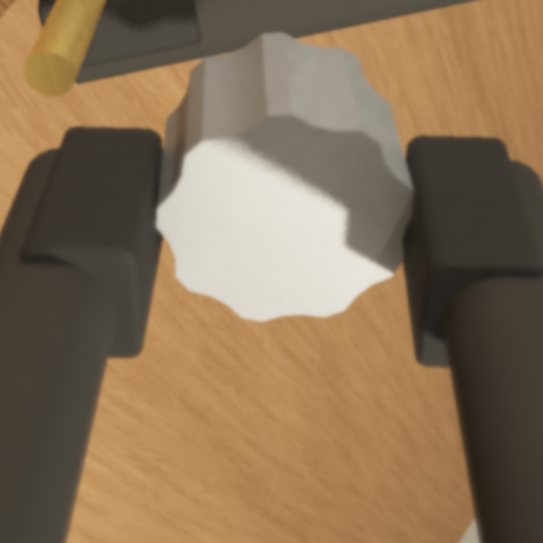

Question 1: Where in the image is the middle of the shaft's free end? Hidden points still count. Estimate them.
(49, 74)

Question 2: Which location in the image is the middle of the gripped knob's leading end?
(279, 134)

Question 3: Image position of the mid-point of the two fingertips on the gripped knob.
(283, 181)

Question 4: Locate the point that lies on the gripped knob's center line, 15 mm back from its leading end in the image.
(286, 221)

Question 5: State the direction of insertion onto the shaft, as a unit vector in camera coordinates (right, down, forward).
[0.03, -0.57, 0.82]

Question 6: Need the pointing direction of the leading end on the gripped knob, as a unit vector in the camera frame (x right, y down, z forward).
[-0.04, -0.57, 0.82]

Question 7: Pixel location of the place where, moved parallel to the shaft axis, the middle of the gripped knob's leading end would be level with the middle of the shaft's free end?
(279, 129)

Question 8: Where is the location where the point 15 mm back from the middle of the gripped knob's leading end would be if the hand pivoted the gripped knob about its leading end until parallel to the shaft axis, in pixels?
(276, 220)

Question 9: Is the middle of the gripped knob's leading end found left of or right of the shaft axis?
Right

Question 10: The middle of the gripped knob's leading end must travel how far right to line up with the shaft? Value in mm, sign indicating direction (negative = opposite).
-24.2

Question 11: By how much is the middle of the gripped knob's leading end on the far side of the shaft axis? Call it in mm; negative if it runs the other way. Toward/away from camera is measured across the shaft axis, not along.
0.3

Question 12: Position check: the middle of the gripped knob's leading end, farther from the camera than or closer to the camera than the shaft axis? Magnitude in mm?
Farther, 0.3 mm

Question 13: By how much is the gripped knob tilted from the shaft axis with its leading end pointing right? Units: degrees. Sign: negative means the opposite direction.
-3.6

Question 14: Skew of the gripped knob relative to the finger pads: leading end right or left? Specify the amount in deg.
Left, 3.6°
